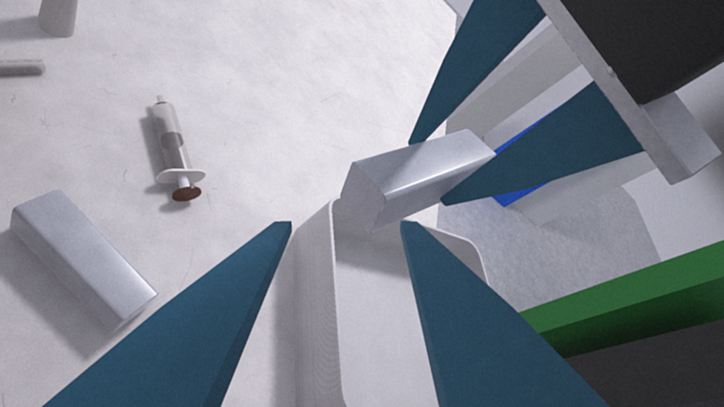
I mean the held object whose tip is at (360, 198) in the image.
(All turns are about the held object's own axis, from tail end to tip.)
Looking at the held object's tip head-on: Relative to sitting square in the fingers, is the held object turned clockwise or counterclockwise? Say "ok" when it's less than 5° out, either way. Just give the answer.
counterclockwise
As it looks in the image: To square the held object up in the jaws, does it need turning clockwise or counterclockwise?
clockwise
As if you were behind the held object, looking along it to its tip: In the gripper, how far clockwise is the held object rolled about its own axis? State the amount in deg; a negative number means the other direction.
17
